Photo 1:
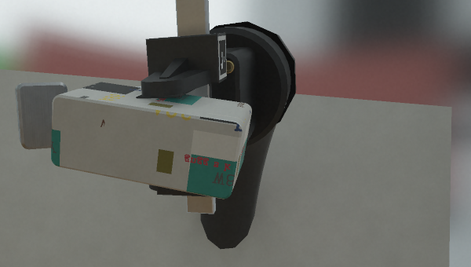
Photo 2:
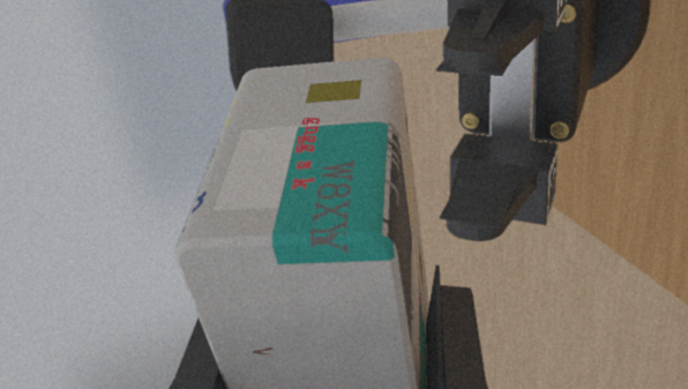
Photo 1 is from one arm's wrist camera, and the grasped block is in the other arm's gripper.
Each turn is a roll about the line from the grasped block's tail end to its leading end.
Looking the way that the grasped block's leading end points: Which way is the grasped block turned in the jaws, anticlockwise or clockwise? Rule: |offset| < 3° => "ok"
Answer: anticlockwise

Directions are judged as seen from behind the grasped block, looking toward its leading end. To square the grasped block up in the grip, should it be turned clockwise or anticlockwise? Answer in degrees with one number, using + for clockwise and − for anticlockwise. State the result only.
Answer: 10.3

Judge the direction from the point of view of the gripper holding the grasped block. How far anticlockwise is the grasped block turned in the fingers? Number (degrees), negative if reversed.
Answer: 10.3

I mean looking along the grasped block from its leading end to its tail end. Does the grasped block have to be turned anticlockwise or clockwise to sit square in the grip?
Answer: anticlockwise
